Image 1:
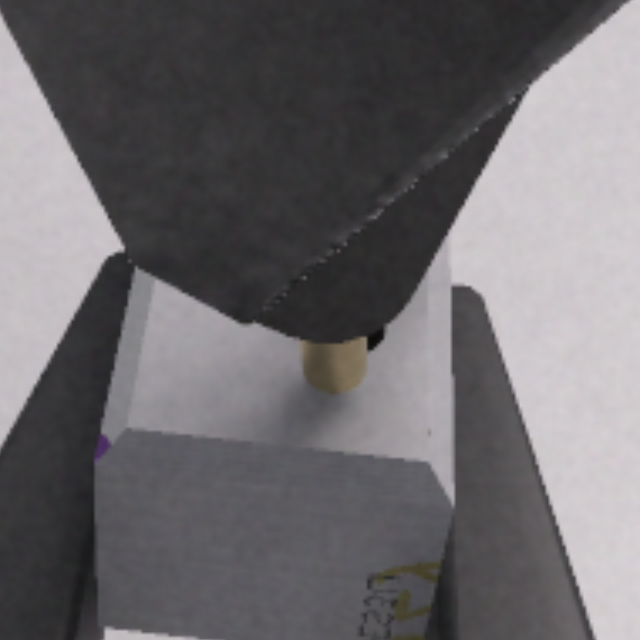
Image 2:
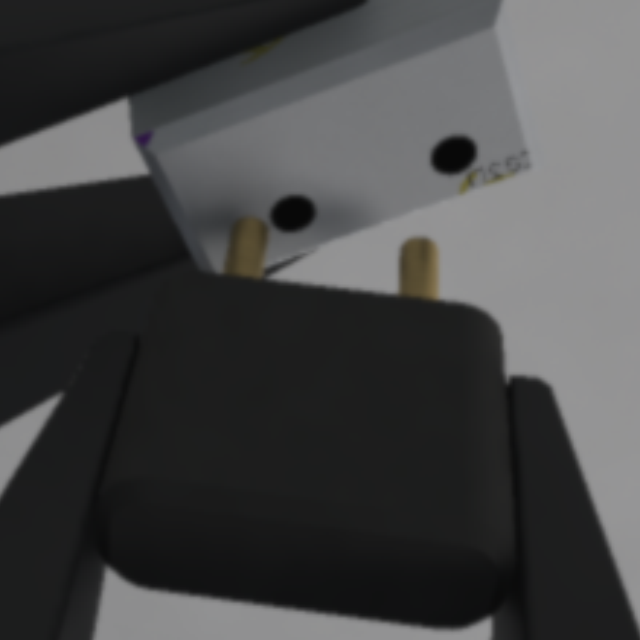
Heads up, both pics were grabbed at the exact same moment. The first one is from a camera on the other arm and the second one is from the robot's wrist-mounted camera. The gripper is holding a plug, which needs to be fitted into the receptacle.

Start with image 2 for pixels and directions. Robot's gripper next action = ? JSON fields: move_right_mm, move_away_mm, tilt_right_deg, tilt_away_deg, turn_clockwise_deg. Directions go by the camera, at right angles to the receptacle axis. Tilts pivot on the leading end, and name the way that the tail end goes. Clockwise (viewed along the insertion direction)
{"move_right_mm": 5.8, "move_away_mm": -3.4, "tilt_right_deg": 12, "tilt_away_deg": 6, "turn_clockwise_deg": -24}
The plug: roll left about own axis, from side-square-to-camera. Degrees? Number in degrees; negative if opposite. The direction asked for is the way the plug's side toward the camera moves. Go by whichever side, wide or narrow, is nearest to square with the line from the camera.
-1.1
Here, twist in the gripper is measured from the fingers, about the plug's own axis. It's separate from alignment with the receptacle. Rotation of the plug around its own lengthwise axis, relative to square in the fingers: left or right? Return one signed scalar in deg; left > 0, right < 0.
-1.1
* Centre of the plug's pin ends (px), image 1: x=396, y=262
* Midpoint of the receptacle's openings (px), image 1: x=352, y=233
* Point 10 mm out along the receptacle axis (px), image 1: x=366, y=129
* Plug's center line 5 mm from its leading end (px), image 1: x=395, y=220
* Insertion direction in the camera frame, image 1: [-0.02, 0.75, 0.66]
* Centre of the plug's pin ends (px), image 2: x=334, y=239
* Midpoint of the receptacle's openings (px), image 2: x=372, y=184
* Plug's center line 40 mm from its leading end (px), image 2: x=306, y=501
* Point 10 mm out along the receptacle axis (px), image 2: x=390, y=239
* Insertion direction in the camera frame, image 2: [-0.10, -0.66, 0.75]
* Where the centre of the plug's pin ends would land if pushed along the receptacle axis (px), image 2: x=330, y=222
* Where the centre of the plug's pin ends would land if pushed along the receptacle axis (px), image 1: x=391, y=294
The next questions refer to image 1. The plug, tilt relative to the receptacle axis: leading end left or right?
Right
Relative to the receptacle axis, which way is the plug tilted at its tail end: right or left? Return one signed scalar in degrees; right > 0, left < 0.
-5.9
